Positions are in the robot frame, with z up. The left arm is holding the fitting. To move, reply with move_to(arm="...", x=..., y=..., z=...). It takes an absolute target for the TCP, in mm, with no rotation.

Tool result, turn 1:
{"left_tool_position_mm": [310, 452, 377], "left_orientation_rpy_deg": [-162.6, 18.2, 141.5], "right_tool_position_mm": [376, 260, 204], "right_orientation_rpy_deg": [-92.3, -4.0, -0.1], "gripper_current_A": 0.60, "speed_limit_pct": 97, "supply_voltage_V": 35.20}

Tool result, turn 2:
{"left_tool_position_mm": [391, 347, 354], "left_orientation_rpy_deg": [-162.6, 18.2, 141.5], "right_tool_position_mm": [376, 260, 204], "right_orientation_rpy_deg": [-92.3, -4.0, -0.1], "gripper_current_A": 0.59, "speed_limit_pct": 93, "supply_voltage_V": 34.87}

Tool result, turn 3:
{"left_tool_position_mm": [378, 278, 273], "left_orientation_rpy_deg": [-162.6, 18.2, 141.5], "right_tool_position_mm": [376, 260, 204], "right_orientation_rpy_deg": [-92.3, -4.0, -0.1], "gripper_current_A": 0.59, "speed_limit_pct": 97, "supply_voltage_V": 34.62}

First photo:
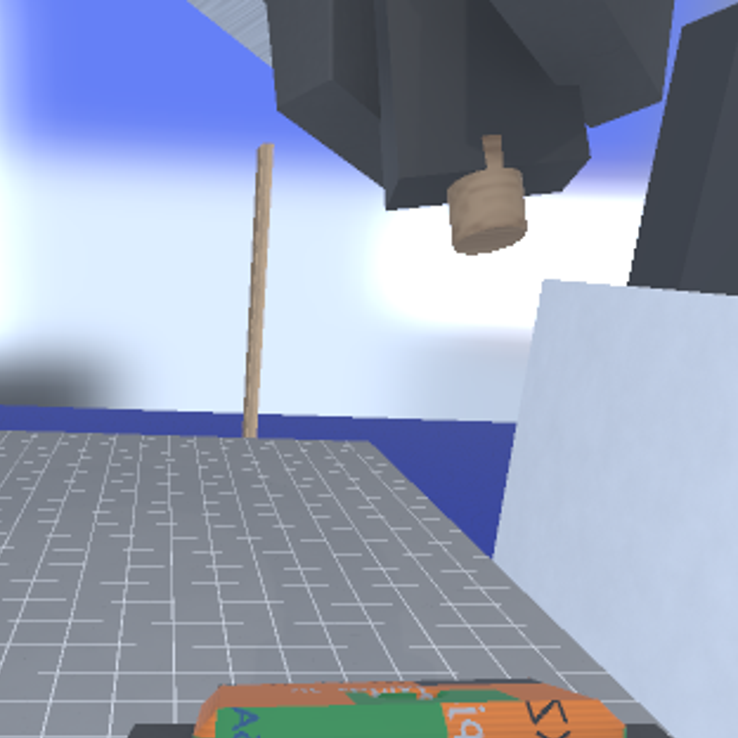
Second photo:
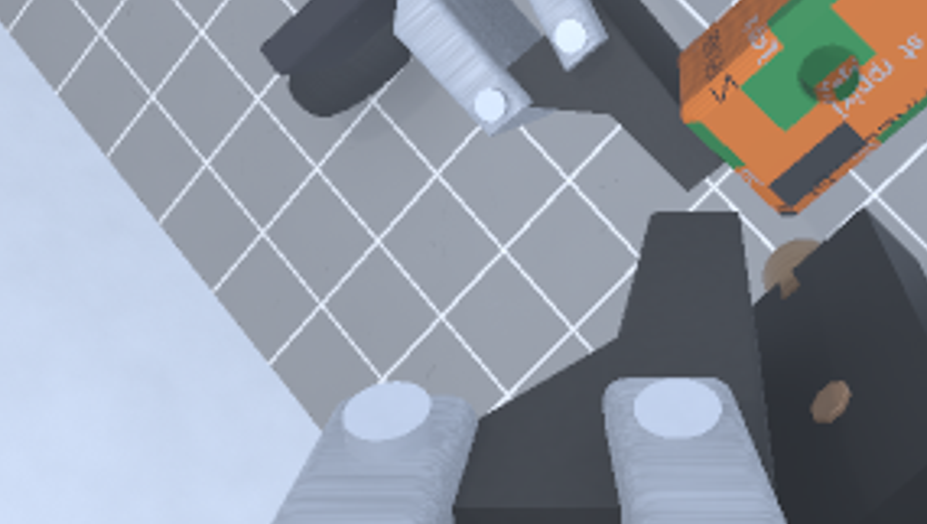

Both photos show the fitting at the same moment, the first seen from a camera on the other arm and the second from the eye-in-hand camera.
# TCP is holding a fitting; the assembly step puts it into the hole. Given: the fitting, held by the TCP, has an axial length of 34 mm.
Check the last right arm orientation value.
[-92.3, -4.0, -0.1]
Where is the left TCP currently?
[378, 278, 273]
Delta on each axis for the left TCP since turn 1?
[68, -174, -104]
